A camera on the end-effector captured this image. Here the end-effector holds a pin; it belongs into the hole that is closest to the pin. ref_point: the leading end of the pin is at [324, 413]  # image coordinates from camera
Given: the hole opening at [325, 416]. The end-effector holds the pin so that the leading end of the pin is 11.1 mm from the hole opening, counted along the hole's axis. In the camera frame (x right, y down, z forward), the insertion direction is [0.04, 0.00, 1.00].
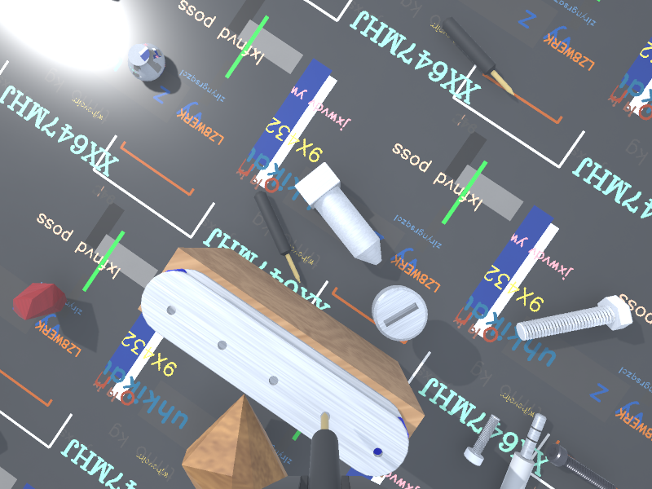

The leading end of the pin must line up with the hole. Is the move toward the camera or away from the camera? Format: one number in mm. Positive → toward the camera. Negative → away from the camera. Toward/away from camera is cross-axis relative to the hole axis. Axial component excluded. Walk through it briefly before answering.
Tip at [324, 413], hole at [325, 416]
Gap along the axis ≈ 11.1 mm
Pushed straight in, it lands at [325, 401]
Its miss has a component of 14.5 px toward the camera
Scale that way ≈ 2.38 px/mm
Offset = 14.5 / 2.38 = 6.1 mm
=> -6.1
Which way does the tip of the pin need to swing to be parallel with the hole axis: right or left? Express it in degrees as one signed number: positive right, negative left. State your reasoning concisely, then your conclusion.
Tip at [324, 413]
30 mm back along its center line: [324, 453]
If it were straight, that would be at [320, 453]
The difference has a component of 4.0 px right
At about 3.19 px/mm, that's 4.0 / 3.19 = 1.3 mm
Its back end leans asin(1.3 / 30) = 2° that way, so its tip points left
=> 2
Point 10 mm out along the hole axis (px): [324, 427]
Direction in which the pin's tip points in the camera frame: [0.00, 0.00, 1.00]
